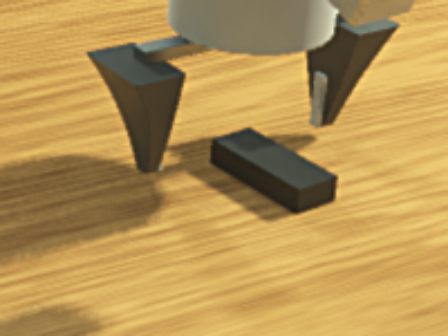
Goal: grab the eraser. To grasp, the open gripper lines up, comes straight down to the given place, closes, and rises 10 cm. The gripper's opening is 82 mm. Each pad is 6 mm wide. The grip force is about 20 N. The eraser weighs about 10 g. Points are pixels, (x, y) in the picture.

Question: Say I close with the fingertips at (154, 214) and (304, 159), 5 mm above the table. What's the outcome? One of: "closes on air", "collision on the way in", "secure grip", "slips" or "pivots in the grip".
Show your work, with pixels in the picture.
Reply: Way in: clear.
The fingers overlap it by 7 mm from their tips.
Width at the pads: 20 mm
Once gripped, the pads press on it head-on.
Weight: about 10 g
Center of mass: (272, 169), 0 mm horizontally from the middle of where it's gripped
The pads can hold that.
Answer: secure grip
